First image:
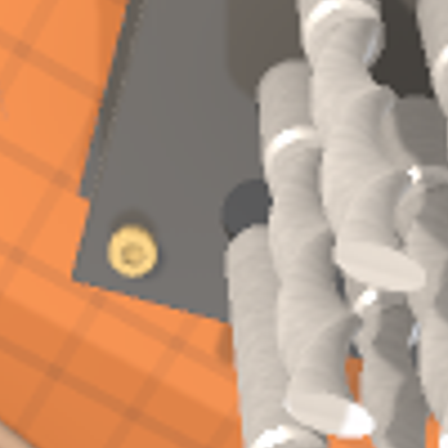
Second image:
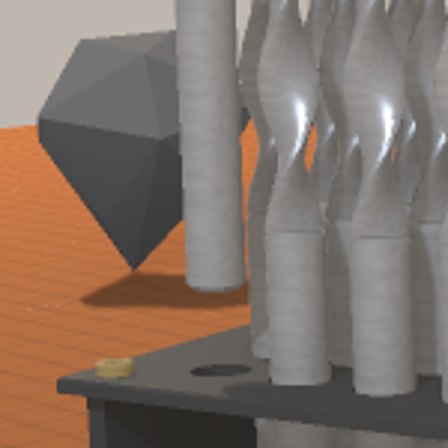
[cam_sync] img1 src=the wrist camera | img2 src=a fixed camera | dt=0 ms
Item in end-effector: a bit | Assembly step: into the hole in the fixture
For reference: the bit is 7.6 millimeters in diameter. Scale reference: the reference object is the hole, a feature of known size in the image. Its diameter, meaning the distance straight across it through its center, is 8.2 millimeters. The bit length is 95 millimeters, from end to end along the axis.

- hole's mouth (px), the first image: [259, 215]
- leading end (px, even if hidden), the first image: [262, 257]
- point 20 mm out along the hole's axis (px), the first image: [265, 294]
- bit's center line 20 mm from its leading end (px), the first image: [274, 349]
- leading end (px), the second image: [217, 287]
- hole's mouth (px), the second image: [221, 370]
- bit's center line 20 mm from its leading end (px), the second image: [210, 133]
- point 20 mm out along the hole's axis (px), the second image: [213, 218]
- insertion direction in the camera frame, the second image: [0.05, 0.98, 0.21]
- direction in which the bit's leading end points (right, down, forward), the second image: [0.03, 0.97, 0.25]
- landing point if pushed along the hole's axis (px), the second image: [221, 370]
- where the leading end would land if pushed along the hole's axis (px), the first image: [259, 215]

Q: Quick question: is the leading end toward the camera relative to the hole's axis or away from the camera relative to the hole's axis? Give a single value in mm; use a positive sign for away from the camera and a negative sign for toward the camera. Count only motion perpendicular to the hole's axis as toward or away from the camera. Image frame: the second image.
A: 0.0

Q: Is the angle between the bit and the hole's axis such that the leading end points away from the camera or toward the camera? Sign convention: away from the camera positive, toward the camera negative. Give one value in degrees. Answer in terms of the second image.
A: 3

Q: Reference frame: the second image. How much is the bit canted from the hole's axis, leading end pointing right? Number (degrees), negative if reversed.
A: -1

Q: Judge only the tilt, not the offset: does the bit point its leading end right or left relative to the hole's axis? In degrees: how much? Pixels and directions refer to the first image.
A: left, 1 degree
